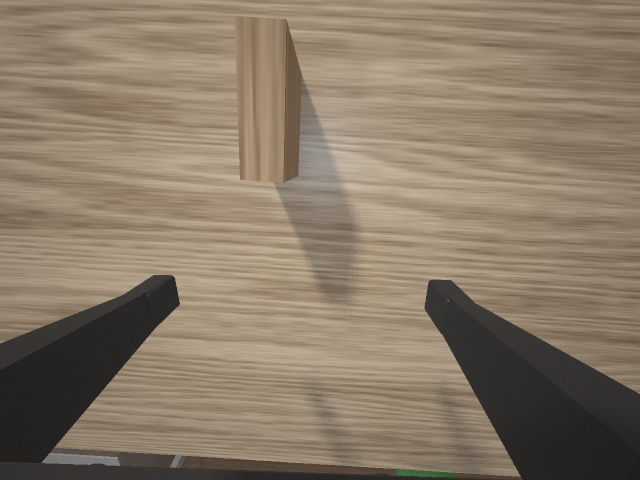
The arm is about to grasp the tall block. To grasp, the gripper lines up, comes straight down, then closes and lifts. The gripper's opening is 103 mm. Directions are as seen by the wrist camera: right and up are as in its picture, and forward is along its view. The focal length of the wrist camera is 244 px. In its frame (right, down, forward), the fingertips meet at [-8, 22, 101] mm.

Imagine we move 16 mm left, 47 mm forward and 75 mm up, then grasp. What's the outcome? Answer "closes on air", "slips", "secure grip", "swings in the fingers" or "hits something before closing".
secure grip

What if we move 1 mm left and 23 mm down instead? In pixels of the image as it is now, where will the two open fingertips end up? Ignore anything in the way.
[175, 346] and [423, 351]

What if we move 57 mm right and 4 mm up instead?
[313, 279] and [564, 284]
